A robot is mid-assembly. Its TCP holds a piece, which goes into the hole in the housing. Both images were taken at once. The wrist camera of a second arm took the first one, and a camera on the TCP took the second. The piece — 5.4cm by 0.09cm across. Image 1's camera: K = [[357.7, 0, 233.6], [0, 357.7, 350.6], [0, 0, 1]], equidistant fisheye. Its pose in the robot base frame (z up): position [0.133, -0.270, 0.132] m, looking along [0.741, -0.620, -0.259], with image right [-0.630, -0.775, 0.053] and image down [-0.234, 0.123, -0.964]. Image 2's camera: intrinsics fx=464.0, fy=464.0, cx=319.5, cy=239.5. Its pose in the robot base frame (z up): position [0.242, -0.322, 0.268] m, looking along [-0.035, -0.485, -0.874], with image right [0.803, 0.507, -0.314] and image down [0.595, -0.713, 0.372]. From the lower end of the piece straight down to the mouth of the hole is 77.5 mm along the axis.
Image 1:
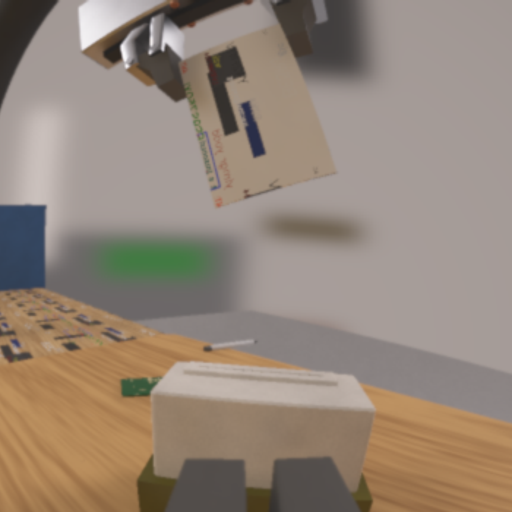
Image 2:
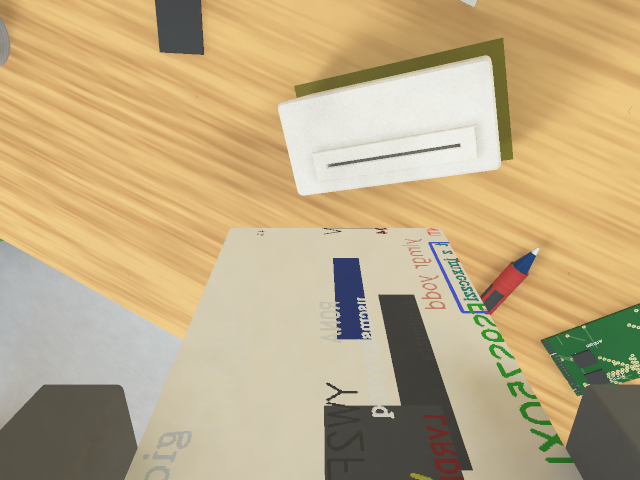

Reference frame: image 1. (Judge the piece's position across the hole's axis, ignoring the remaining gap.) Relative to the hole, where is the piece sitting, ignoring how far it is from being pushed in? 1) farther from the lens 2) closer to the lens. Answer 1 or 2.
1
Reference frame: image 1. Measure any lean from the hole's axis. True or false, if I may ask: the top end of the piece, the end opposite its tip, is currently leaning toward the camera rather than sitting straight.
False
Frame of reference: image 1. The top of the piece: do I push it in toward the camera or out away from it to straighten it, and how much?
In toward the camera, 7 degrees
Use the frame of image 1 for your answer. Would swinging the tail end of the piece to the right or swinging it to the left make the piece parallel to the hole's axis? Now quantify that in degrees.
17 deg right
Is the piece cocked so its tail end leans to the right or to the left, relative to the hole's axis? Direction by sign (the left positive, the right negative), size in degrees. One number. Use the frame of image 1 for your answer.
17
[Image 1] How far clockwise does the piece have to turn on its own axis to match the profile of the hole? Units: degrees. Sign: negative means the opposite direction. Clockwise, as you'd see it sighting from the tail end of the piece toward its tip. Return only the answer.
-13
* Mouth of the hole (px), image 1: [261, 371]
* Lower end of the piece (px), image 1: [274, 189]
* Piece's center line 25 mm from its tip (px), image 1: [259, 138]
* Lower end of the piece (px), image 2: [335, 229]
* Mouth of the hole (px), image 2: [390, 156]
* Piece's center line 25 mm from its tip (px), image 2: [339, 279]
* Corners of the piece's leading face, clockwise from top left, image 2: [235, 227], [435, 227], [434, 230], [236, 230]
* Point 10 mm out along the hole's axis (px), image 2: [385, 161]
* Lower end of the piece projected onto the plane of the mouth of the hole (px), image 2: [390, 161]
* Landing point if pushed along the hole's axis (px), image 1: [262, 369]
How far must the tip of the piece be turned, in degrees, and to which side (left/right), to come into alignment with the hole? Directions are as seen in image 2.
18 degrees, right
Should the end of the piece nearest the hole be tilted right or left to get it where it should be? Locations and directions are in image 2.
right
